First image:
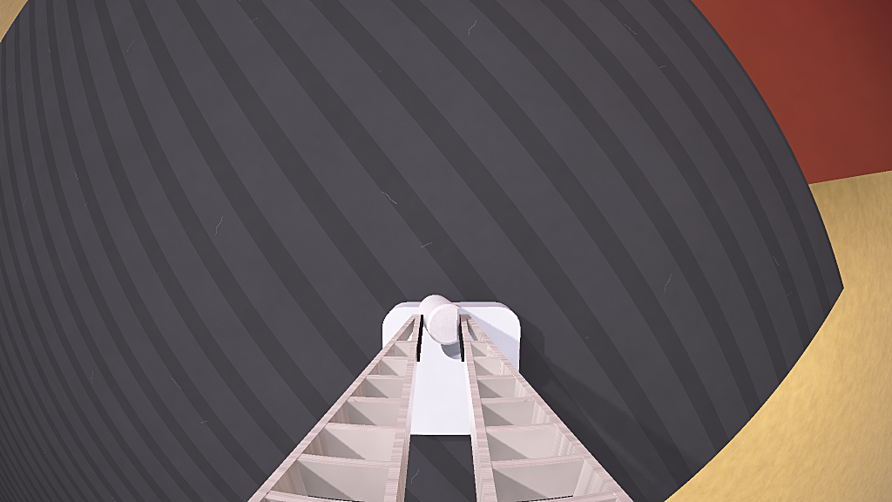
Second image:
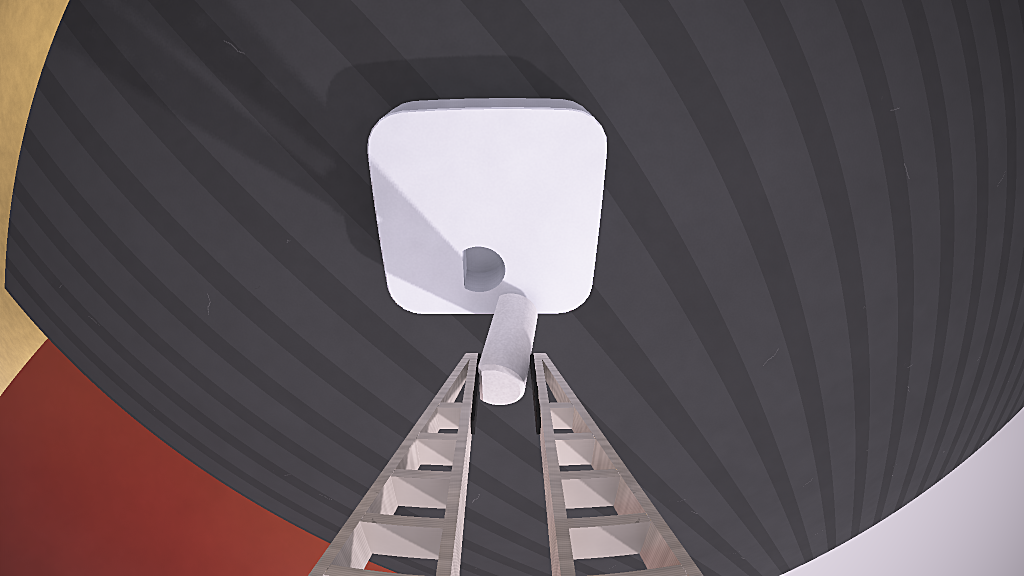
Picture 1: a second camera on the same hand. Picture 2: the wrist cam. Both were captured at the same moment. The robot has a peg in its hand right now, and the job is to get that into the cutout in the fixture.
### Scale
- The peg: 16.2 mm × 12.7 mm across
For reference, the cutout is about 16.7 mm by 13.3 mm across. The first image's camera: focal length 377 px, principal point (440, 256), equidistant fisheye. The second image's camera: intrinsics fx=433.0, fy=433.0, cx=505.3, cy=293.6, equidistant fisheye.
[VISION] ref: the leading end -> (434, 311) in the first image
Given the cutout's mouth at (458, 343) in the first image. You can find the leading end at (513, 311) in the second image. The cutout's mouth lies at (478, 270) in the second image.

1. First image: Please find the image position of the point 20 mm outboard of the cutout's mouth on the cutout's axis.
(459, 354)
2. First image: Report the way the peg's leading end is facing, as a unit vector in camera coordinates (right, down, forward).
[-0.16, -0.01, 0.99]
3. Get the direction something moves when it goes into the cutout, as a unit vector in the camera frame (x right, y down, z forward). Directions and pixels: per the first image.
[0.01, -0.02, 1.00]
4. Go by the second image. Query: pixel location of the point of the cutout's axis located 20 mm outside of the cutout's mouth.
(475, 307)
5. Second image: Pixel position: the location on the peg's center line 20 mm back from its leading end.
(503, 352)
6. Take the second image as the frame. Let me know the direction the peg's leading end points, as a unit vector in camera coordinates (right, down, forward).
[0.16, -0.57, 0.81]
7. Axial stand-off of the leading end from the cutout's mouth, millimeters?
1 mm
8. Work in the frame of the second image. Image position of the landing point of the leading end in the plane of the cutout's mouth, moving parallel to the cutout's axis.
(513, 310)
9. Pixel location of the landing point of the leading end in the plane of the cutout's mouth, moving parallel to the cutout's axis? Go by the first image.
(434, 311)
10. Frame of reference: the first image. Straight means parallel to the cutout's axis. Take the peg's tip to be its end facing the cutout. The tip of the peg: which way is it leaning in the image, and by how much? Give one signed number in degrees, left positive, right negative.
10°
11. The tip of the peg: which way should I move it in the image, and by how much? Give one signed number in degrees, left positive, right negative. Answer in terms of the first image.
-10°
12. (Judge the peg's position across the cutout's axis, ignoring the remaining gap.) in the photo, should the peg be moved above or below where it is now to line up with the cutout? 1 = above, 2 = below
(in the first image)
2
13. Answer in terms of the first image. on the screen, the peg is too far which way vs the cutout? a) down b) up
b
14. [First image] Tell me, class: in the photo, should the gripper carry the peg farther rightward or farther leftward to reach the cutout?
It should carry it farther rightward.
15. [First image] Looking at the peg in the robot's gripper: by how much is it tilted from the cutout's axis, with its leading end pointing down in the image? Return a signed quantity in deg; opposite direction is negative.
1
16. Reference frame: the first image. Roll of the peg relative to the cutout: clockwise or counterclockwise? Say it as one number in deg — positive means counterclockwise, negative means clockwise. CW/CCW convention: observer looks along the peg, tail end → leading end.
0
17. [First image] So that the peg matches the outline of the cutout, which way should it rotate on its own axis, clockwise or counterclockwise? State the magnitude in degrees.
0 deg
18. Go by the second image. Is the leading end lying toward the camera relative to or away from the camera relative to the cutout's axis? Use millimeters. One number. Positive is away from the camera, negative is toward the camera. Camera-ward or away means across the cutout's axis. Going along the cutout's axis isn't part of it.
15
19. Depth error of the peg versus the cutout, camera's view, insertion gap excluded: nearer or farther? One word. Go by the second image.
farther
